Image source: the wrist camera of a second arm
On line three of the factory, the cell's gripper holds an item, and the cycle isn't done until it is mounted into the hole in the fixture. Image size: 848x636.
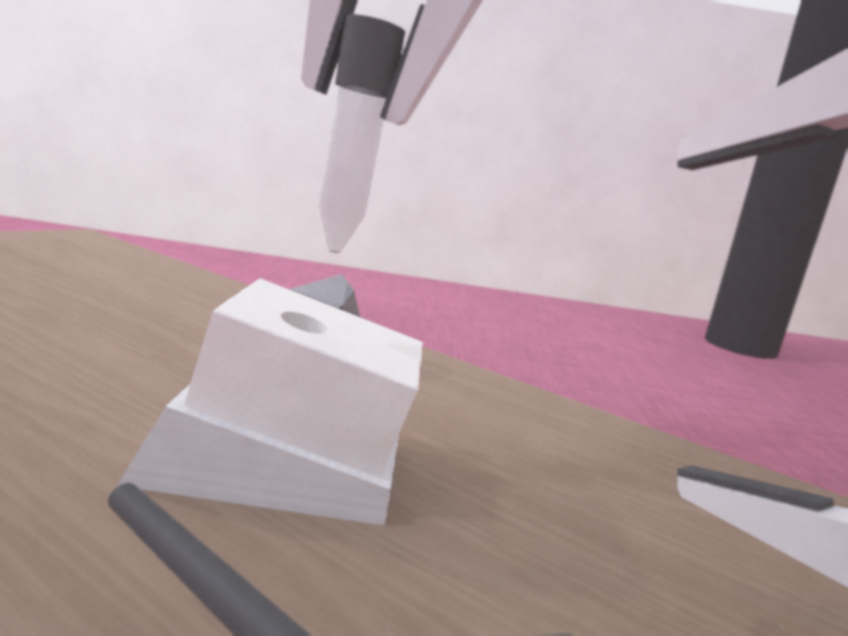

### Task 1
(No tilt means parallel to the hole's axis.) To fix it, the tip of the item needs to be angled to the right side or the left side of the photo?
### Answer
It needs to be angled to the left side.

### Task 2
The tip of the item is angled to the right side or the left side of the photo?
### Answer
It is angled to the right side.

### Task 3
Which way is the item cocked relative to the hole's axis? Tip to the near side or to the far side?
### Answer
Near side

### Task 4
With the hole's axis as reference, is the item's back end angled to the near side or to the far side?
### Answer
Far side

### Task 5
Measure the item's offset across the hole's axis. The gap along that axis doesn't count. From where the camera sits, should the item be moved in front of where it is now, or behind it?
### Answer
in front

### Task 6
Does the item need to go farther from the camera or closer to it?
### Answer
Closer to the camera, by 3.4 mm.

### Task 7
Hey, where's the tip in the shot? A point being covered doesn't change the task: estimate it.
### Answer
(334, 251)

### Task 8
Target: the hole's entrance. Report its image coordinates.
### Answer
(304, 322)

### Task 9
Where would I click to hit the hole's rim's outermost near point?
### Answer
(301, 330)

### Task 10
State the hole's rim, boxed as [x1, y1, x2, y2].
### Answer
[280, 311, 327, 333]

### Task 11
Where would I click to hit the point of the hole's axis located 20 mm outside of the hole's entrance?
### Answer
(331, 245)

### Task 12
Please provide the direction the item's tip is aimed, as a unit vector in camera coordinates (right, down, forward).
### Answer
[-0.22, 0.95, 0.23]

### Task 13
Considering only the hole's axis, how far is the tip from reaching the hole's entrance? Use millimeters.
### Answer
18.1 mm

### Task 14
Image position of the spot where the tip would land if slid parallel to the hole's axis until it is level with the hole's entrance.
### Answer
(309, 319)

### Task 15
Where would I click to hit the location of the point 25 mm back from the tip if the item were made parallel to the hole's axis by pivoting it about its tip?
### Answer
(370, 150)
